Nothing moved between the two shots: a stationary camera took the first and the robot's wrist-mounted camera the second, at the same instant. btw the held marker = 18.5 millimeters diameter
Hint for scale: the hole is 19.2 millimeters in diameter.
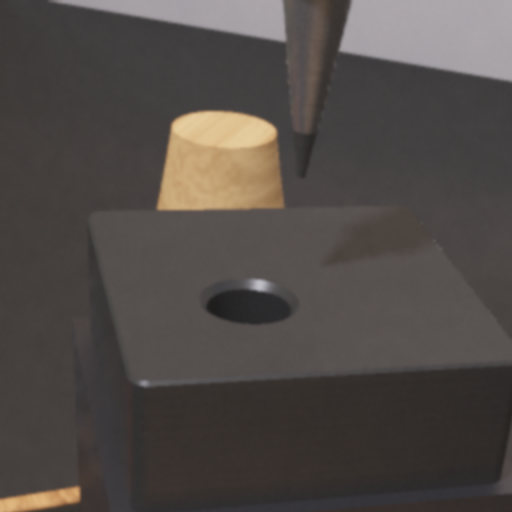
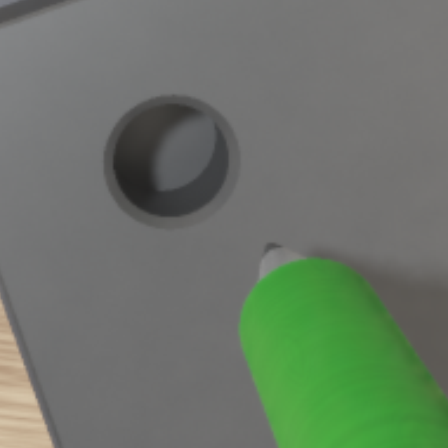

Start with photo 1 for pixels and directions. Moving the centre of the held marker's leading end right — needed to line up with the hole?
no

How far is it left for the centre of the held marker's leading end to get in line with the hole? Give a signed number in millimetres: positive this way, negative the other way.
10

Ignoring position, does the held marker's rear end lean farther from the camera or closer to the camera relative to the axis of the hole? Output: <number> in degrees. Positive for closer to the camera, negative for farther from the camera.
0

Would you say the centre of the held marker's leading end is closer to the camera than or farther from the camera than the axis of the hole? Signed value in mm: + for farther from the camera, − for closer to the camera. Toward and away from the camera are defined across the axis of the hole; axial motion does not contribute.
13

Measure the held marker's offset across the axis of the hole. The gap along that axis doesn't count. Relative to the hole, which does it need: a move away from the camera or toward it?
toward
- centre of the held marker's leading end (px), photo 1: (301, 176)
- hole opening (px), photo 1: (249, 301)
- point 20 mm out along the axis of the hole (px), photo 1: (253, 217)
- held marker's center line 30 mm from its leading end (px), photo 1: (313, 39)
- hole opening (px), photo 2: (171, 162)
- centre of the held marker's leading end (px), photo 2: (270, 248)
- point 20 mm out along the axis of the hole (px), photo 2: (180, 185)
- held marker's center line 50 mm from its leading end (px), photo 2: (319, 343)
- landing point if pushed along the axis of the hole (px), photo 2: (252, 214)
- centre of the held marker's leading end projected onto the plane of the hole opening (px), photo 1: (293, 279)
